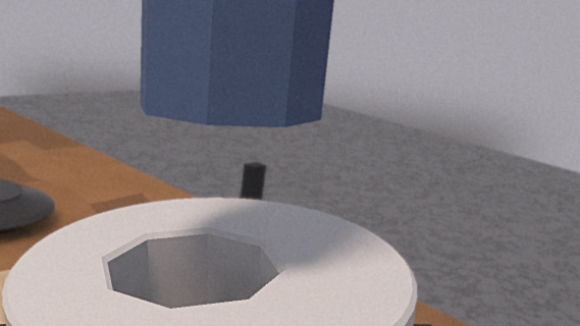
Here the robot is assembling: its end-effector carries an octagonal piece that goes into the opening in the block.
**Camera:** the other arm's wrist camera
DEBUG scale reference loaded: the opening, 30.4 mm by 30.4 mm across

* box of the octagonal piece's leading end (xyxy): [140, 99, 317, 127]
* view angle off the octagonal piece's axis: 82.1 degrees

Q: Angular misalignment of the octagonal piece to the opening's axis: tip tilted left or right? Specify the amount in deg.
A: 3.8 degrees left

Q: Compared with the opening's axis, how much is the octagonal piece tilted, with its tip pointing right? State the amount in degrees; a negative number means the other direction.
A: -3.8
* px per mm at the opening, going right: 5.4

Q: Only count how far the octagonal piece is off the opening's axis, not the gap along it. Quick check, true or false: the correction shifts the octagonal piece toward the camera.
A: True
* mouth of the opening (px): (191, 263)
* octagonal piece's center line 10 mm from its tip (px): (231, 52)
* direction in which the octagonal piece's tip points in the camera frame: [-0.05, 0.93, 0.36]
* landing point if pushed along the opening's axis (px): (228, 250)

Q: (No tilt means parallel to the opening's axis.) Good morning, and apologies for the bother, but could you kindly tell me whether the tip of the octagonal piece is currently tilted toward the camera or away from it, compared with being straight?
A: Toward

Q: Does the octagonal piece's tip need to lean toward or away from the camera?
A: It needs to lean away from the camera.
